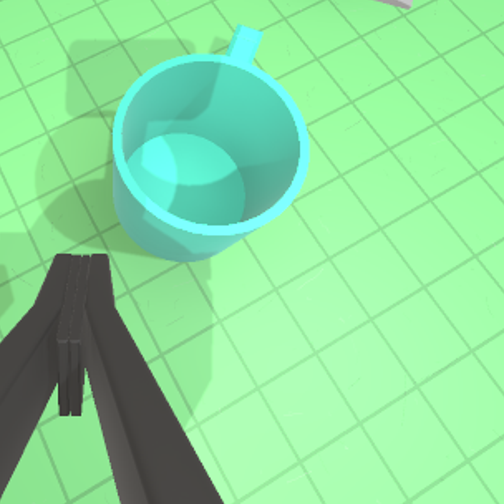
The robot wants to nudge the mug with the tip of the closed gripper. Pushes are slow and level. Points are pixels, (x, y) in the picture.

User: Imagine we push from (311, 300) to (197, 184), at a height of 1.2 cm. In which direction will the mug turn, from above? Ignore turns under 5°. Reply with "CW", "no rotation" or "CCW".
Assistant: no rotation
